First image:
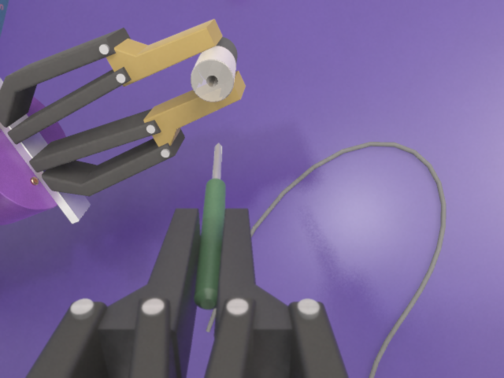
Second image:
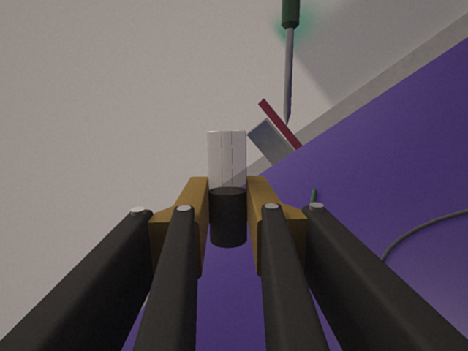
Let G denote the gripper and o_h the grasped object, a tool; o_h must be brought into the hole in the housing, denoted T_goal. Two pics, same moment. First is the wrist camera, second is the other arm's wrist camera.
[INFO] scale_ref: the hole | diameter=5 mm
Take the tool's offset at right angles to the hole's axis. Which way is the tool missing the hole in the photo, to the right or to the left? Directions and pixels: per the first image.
It's missing it to the right.
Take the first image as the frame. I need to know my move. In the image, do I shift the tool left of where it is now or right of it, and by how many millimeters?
Left of it, 8.7 mm
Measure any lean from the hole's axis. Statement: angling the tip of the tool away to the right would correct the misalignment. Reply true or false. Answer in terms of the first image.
true
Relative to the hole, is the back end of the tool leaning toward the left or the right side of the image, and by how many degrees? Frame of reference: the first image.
Toward the right side, 2 degrees
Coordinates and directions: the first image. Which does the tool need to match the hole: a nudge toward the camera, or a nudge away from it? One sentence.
It needs a nudge toward the camera.
